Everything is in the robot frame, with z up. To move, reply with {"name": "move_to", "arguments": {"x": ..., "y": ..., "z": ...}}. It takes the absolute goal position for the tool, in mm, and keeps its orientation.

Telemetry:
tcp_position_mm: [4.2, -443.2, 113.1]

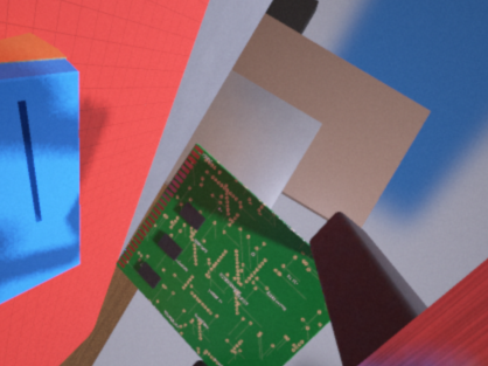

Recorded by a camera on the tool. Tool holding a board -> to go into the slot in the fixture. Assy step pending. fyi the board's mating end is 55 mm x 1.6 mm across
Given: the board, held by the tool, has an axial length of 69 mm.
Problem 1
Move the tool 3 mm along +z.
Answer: {"name": "move_to", "arguments": {"x": 4.2, "y": -443.2, "z": 116.1}}
